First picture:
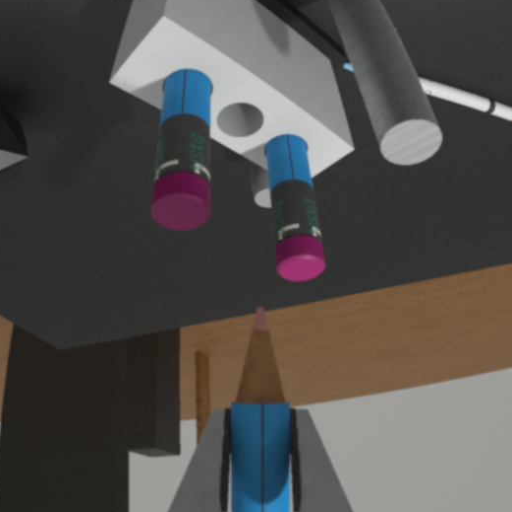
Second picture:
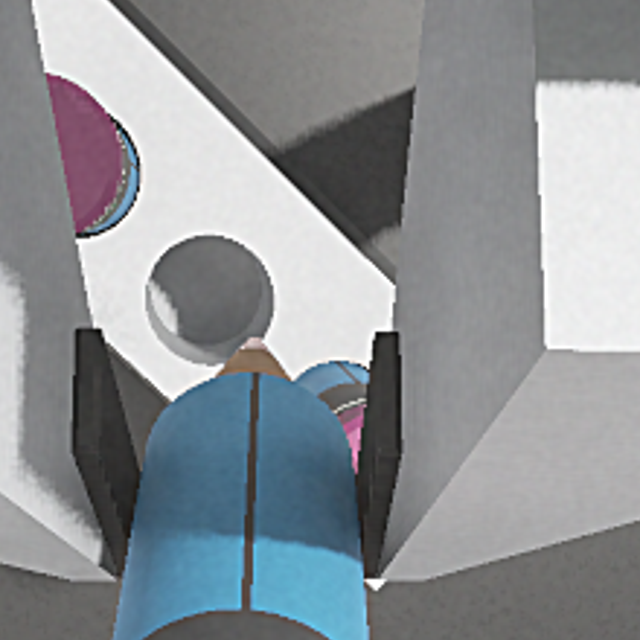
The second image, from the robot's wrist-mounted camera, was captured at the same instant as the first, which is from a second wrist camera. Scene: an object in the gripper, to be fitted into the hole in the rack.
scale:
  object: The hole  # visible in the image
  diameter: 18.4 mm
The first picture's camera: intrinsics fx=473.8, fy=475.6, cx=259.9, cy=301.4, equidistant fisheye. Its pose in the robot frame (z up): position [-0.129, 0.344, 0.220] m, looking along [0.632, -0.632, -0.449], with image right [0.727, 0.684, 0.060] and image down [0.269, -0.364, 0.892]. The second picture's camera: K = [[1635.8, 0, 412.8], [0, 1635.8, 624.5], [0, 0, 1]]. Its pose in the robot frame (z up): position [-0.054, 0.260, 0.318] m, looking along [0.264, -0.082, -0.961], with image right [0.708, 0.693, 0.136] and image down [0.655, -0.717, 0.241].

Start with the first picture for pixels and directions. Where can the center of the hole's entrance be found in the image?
x=240, y=120
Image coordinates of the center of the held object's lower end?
x=260, y=307
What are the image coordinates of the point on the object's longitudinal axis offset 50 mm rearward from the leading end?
x=260, y=479
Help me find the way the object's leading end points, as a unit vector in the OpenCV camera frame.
[0.00, -0.99, 0.17]
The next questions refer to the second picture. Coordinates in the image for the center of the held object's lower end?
x=254, y=345
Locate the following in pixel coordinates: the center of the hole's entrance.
x=210, y=300
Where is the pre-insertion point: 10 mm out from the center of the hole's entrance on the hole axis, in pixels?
x=211, y=304
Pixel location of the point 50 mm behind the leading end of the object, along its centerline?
x=243, y=611
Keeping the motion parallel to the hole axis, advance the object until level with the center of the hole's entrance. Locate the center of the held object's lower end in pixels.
x=230, y=302
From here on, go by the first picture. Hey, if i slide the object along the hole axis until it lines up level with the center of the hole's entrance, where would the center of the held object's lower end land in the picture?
x=247, y=120
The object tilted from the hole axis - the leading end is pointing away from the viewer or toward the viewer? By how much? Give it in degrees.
toward, 17 deg
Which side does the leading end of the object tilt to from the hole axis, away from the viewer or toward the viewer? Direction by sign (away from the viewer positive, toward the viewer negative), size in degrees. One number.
-17
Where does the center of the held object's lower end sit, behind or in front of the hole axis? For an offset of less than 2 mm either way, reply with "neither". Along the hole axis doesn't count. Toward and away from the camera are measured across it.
neither
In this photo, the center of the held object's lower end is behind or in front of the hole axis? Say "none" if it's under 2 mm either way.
none
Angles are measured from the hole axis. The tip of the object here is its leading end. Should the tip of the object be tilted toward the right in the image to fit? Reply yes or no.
no
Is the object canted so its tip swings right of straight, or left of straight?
Right
